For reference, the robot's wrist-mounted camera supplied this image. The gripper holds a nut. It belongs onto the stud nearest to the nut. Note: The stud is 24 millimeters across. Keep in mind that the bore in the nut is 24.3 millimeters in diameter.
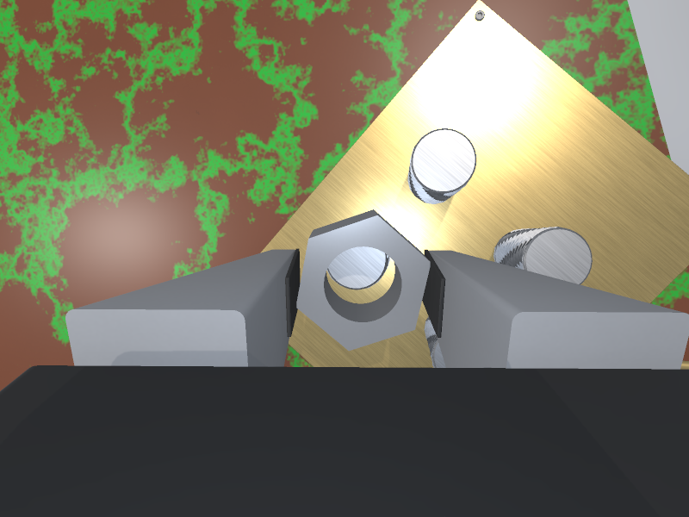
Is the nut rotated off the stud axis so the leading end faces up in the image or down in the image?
up
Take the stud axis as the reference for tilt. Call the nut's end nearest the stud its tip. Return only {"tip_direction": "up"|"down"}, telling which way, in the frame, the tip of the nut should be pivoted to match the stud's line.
{"tip_direction": "down"}
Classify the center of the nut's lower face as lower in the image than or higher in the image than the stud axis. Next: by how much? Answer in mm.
lower, 3.9 mm
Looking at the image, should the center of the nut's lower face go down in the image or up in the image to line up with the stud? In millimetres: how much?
up, 3.9 mm
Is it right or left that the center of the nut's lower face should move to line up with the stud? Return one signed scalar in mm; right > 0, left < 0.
-2.3
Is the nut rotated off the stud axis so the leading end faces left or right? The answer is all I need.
left
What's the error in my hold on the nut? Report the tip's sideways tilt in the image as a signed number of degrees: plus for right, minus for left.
-7°
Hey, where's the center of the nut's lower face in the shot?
[360, 270]
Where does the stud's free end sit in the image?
[355, 258]
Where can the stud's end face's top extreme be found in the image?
[355, 229]
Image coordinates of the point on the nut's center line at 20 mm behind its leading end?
[362, 284]
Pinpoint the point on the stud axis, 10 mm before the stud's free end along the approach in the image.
[353, 260]
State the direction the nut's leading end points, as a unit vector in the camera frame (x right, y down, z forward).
[0.00, -0.19, 0.98]
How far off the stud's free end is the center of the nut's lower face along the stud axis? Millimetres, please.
Unclear when looking along the axis: probably 0 to 10 mm. A look from the side would settle it.
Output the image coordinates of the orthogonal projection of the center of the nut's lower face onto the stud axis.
[354, 259]
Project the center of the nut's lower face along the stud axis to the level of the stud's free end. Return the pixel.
[362, 269]
